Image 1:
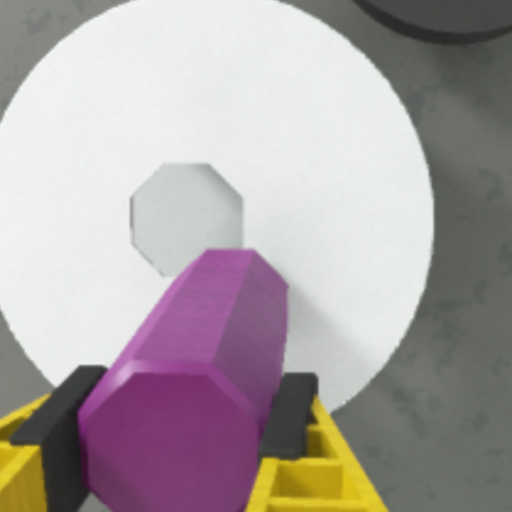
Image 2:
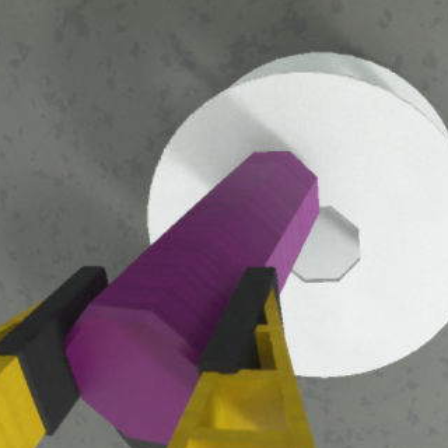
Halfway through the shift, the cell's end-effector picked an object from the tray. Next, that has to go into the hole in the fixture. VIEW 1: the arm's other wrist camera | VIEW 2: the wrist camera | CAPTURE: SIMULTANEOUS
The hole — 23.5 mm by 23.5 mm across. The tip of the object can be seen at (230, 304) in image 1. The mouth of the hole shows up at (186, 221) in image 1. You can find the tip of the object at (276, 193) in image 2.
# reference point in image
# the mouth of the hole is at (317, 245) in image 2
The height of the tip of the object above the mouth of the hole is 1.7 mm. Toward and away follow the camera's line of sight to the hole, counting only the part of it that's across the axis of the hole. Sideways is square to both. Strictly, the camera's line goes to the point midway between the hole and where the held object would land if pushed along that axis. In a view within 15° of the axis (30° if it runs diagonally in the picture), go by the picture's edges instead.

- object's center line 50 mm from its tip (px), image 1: (202, 377)
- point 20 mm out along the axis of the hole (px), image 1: (163, 231)
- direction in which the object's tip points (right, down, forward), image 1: [-0.02, -0.21, 0.98]
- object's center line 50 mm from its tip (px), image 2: (211, 279)
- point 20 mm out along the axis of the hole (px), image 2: (309, 281)
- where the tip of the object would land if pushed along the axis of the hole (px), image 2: (277, 190)
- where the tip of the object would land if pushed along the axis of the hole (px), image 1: (232, 302)
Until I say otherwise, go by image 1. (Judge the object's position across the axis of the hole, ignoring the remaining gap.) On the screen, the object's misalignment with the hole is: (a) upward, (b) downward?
(b) downward
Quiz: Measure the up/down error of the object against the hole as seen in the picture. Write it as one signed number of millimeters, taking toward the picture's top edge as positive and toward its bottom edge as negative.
-16.7 mm
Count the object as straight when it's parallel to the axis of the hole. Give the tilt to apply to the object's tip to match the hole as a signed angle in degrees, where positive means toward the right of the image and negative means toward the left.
+4.2°
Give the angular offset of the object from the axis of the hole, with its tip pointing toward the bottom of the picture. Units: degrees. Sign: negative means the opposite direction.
-2.7
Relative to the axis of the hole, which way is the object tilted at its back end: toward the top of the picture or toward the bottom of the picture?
down
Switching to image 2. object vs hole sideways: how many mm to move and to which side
14.9 mm, right
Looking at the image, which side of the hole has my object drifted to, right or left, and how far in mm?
Left, 14.9 mm
